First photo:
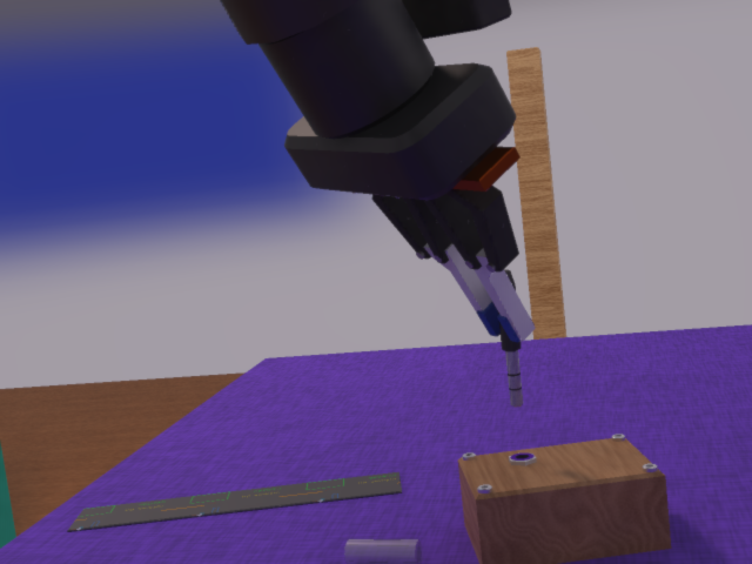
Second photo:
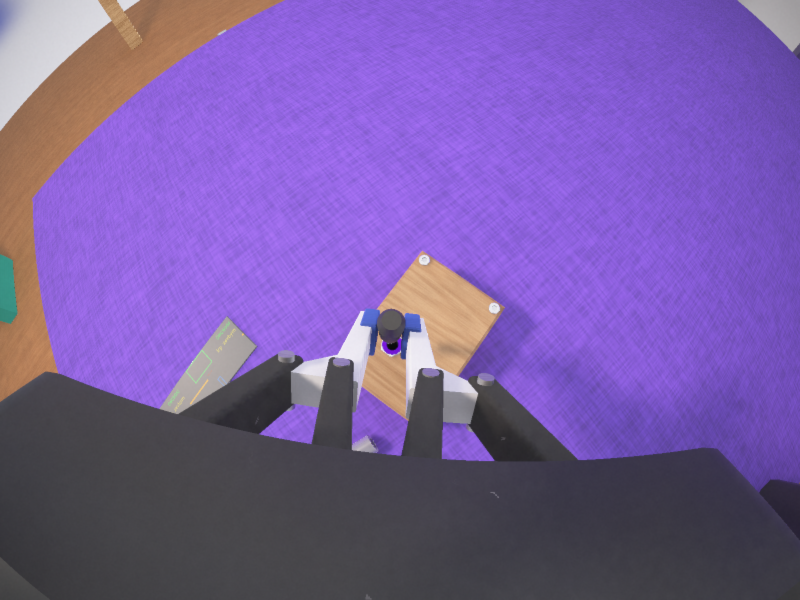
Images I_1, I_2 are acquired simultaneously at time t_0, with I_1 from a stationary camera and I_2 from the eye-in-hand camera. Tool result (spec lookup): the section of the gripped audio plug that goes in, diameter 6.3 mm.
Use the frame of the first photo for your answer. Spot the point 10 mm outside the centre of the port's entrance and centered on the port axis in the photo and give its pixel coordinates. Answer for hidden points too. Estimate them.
[520, 437]
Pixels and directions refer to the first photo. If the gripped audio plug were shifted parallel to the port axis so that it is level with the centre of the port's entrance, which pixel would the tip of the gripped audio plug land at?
[522, 456]
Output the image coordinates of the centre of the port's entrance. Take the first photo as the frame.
[522, 456]
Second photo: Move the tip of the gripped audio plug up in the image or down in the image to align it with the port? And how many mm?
up, 0.1 mm
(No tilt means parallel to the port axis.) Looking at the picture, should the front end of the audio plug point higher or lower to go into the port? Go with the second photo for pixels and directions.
lower
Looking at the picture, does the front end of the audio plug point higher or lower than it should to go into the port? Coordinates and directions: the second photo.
higher
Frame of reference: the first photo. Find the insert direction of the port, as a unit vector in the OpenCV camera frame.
[0.11, 0.99, 0.13]
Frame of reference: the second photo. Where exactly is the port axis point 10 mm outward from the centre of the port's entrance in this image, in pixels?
[391, 342]
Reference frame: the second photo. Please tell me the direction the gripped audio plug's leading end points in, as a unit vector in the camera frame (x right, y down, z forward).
[-0.04, 0.18, 0.98]
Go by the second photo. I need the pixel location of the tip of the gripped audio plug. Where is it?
[389, 337]
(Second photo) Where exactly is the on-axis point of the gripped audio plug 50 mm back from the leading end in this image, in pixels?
[390, 326]
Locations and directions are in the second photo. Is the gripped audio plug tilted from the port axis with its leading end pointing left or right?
left
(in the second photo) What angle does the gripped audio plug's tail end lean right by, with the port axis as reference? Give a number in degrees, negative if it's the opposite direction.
4
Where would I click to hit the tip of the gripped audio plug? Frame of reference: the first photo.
[517, 405]
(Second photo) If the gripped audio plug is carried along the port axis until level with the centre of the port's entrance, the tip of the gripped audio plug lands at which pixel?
[392, 344]
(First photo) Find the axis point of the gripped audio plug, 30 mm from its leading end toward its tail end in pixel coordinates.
[511, 348]
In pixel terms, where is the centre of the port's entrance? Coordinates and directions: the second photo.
[392, 344]
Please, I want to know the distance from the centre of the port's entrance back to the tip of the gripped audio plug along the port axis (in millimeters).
26.5 mm
